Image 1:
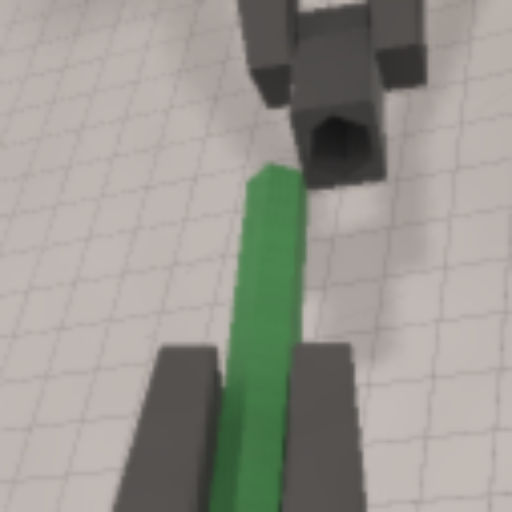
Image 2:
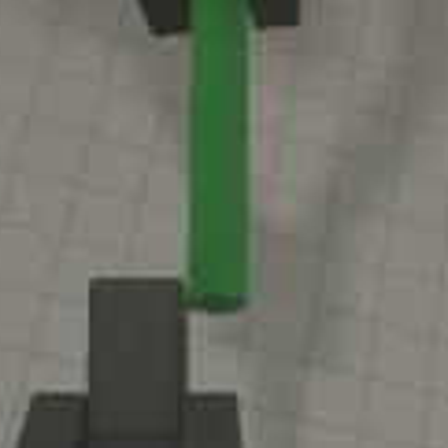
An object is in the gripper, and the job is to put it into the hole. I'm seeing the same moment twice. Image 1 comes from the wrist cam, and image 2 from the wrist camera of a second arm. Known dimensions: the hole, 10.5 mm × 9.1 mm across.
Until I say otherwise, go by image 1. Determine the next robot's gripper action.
Roll the object 5° clockwise, as seen from its tail end. Shift the object 0.8 cm right and 0.7 cm closer to the camera. Then slide it straight in.
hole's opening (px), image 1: (338, 147)
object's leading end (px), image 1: (278, 187)
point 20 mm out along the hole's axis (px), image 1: (336, 232)
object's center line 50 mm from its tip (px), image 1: (257, 436)
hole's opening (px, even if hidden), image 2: (141, 294)
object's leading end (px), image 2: (216, 305)
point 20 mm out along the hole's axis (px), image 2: (144, 151)
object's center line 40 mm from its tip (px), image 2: (218, 35)
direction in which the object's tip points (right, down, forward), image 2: [0.00, 0.98, -0.21]
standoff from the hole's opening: 0.0 cm
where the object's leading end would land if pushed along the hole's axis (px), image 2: (216, 306)
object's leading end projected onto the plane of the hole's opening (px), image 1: (278, 187)
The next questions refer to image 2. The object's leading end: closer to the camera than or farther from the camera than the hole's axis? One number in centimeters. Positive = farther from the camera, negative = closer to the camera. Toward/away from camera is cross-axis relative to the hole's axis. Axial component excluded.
0.4
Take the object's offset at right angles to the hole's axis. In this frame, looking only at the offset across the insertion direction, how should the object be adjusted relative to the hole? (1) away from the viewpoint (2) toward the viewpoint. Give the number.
2
